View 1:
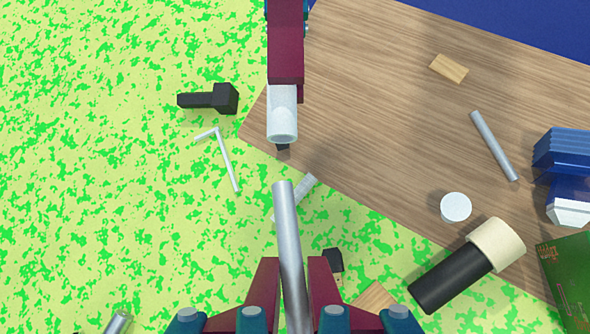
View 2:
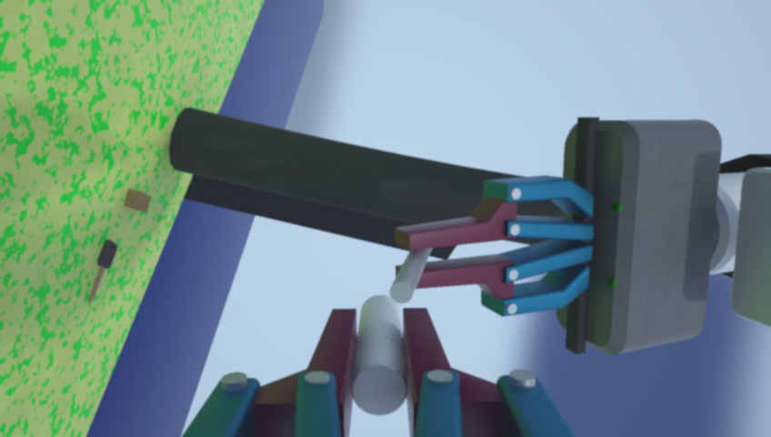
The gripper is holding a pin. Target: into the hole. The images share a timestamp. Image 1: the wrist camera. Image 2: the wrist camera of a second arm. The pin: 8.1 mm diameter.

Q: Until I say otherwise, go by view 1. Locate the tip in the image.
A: (281, 185)
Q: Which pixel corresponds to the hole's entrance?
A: (282, 139)
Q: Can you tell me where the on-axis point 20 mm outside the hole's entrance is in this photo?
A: (282, 187)
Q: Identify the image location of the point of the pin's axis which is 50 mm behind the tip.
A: (299, 327)
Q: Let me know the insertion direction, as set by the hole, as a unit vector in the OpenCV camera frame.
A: [-0.01, -0.97, 0.26]
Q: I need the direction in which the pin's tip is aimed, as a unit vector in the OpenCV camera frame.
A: [-0.12, -0.88, 0.47]
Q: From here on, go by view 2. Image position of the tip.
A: (401, 292)
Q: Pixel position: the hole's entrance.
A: (380, 314)
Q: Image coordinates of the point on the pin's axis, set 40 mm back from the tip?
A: (419, 253)
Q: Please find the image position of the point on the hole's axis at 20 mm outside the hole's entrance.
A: (380, 293)
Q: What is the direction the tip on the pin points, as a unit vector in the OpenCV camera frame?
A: [-0.22, 0.28, -0.93]
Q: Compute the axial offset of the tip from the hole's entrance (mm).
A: 20.7 mm
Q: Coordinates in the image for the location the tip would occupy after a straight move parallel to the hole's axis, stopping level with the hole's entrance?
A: (403, 313)
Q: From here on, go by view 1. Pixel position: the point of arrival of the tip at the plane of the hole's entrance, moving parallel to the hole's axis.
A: (281, 133)
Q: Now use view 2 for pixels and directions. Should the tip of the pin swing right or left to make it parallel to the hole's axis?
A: right
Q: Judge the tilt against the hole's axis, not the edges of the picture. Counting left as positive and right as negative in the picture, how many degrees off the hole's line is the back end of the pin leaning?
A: -13°
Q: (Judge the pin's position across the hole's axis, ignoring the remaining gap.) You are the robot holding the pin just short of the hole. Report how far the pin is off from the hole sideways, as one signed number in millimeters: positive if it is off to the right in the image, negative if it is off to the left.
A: +7.1 mm
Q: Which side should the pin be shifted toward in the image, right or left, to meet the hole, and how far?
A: Left, 7.1 mm
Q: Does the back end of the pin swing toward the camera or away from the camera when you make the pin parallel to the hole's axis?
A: away
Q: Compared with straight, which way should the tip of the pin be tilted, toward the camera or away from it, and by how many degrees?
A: Toward the camera, 6°
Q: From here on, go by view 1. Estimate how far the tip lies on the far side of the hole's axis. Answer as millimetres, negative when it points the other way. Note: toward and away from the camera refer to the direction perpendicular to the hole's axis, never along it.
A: -7.1
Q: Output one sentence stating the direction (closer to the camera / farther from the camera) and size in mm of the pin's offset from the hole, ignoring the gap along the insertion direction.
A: The pin is 7.1 mm closer to the camera.
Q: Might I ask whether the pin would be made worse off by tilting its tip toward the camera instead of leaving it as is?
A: No
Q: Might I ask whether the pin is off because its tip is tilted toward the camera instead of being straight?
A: No
